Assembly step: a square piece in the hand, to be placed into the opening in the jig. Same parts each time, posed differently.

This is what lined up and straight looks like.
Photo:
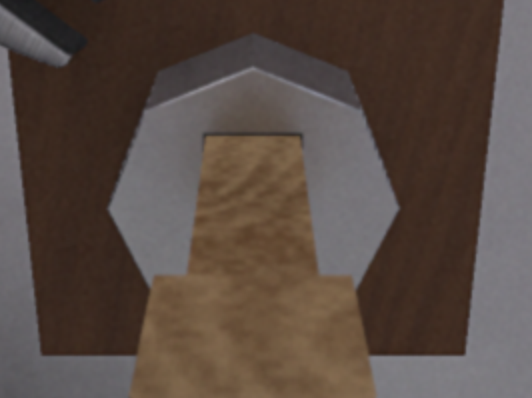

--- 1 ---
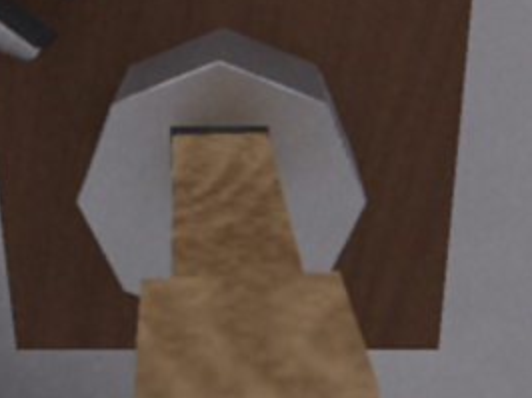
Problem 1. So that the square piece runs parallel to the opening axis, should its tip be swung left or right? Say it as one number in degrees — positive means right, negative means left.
5

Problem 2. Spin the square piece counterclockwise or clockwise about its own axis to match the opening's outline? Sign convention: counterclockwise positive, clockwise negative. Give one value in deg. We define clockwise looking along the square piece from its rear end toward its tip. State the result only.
0

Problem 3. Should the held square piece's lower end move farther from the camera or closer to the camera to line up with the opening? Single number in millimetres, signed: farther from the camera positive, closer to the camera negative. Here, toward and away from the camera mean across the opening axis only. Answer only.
-0.5

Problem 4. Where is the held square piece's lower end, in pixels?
(220, 177)

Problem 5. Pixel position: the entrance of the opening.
(220, 171)

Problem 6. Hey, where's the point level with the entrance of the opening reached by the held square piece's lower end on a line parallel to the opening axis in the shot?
(220, 174)

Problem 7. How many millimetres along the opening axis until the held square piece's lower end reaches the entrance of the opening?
1.8 mm

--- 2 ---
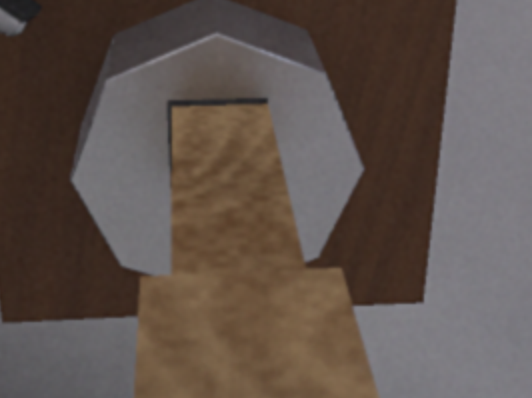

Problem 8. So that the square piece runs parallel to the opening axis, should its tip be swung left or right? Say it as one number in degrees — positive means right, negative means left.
0

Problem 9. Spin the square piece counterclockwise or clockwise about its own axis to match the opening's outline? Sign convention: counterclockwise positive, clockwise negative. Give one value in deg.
0

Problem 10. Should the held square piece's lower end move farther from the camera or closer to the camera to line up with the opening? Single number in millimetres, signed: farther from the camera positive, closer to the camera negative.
0.0

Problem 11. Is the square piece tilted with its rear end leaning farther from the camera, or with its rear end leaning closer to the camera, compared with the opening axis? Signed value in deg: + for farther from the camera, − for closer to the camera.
1

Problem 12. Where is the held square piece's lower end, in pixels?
(220, 148)

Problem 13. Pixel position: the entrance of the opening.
(218, 144)

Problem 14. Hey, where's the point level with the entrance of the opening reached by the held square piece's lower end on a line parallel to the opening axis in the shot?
(220, 144)

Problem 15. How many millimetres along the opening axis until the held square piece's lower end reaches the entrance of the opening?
2.0 mm
